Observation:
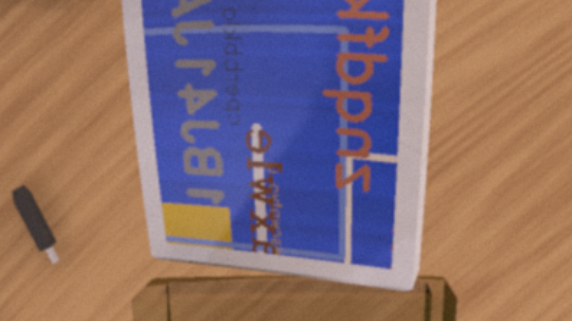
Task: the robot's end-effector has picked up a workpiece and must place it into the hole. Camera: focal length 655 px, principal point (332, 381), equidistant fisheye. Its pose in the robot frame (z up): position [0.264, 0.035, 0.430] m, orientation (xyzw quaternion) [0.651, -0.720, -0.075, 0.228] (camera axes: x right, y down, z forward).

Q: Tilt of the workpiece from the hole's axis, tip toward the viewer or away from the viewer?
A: away

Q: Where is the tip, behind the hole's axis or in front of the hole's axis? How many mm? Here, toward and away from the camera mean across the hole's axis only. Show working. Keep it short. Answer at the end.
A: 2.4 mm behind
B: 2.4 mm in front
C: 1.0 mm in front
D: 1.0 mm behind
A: Tip at (280, 267), hole at (294, 286)
Gap along the axis ≈ 4.7 mm
Pushed straight in, it lands at (281, 289)
Its miss has a component of 3.1 px toward the viewer
Scale that way ≈ 1.28 px/mm
Offset = 3.1 / 1.28 = 2.4 mm
So: B

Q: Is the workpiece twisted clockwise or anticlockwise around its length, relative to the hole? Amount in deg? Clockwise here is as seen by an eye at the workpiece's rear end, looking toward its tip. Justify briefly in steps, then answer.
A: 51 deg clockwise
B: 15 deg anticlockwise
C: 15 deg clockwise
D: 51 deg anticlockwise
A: Across its tip, its midline runs from (167, 254) to (407, 284)
Matched to the hole, that would run from (156, 269) to (408, 268)
So it's rolled about 15° clockwise
So: C

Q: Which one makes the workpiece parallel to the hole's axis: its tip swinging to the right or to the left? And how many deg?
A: left, 1 deg

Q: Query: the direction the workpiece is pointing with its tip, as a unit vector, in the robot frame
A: [-0.97, 0.00, -0.22]

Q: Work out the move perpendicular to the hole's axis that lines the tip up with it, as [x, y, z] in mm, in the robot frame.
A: [-0.2, -3.0, -1.9]

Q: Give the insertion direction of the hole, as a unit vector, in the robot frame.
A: [-1.00, 0.05, 0.02]

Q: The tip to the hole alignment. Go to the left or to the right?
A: right

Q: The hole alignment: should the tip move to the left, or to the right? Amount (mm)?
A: right, 2.7 mm
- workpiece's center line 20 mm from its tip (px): (277, 174)
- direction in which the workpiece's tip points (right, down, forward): [0.00, 0.79, 0.61]
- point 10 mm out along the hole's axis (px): (293, 239)
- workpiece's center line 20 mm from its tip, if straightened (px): (278, 169)
